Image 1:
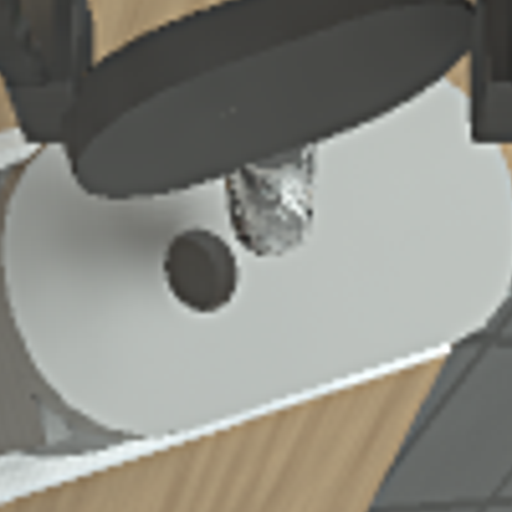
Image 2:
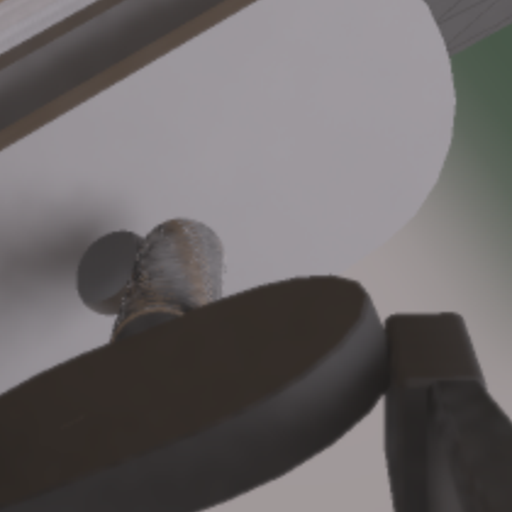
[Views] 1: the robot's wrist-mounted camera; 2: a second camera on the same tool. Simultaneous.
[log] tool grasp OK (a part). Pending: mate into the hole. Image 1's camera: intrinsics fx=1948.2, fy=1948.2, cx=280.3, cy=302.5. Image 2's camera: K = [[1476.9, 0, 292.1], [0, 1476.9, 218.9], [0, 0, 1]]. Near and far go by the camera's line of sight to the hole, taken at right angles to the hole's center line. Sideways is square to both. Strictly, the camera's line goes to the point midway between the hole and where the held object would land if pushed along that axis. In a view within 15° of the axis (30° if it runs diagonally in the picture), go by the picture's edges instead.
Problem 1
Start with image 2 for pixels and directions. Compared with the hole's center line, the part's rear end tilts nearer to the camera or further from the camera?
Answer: Nearer
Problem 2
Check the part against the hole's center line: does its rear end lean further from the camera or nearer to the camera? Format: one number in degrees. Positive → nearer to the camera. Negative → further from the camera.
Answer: 29
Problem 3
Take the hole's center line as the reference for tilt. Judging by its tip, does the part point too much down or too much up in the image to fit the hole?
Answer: up
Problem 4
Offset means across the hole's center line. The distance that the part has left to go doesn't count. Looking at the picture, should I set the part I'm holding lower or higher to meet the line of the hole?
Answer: lower
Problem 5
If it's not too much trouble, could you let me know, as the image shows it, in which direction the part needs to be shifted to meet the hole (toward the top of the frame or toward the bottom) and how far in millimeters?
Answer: Toward the bottom of the frame, 5.4 mm
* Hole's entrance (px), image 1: (201, 270)
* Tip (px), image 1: (270, 219)
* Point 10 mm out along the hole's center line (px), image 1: (244, 255)
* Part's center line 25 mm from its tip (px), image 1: (269, 147)
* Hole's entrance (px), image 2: (116, 273)
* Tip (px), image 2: (182, 258)
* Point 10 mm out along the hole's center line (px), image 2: (157, 299)
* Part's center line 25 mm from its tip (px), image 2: (165, 336)
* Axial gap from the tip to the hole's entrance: 11.0 mm
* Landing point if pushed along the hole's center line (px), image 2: (136, 231)
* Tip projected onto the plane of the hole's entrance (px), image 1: (222, 237)
